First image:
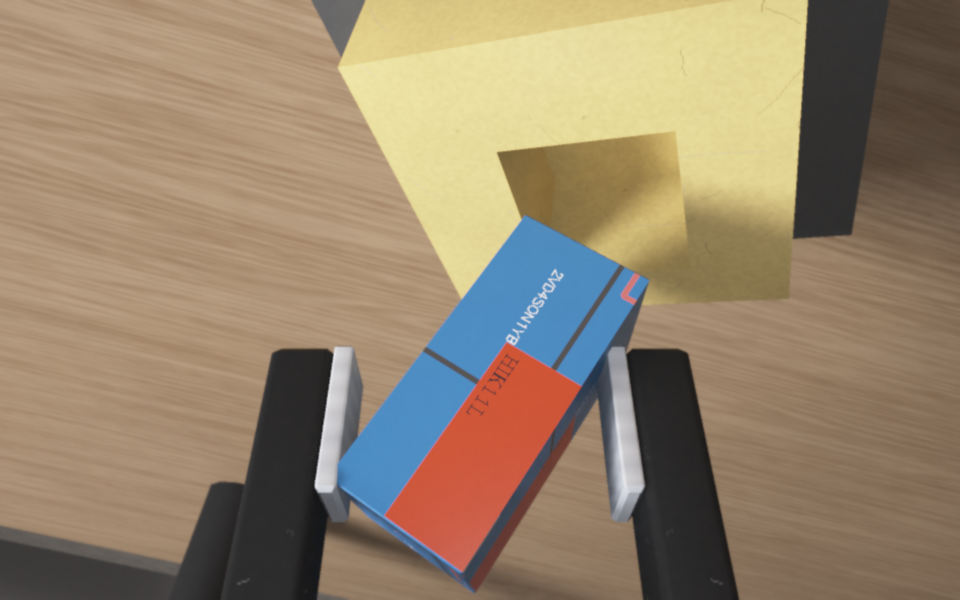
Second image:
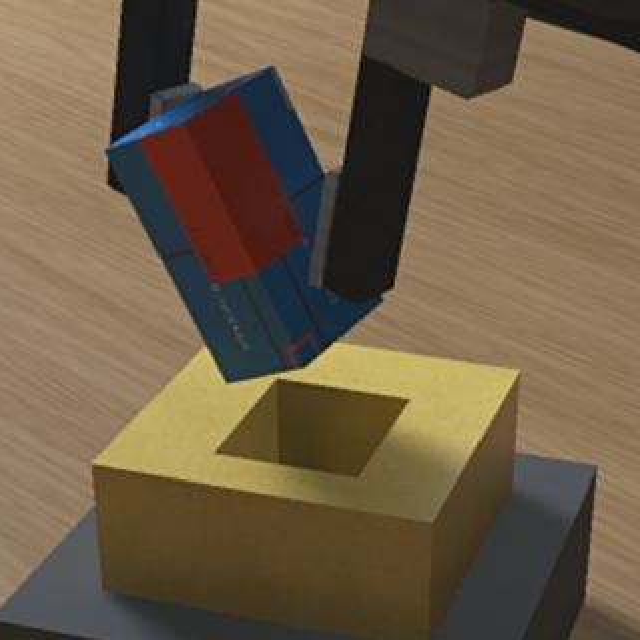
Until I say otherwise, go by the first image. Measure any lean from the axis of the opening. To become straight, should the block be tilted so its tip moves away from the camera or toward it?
It should be tilted so its tip moves away from the camera.

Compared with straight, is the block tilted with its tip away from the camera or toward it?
It's tilted with its tip toward the camera.

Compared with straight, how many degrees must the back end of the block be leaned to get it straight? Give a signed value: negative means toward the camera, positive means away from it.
-7°

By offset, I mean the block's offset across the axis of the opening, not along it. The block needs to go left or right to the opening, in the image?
Right

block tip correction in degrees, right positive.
-26

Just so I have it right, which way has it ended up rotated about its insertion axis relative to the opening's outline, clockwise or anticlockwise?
Clockwise

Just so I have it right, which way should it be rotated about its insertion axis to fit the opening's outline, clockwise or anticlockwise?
Anticlockwise

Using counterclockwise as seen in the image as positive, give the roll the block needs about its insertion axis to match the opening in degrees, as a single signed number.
17
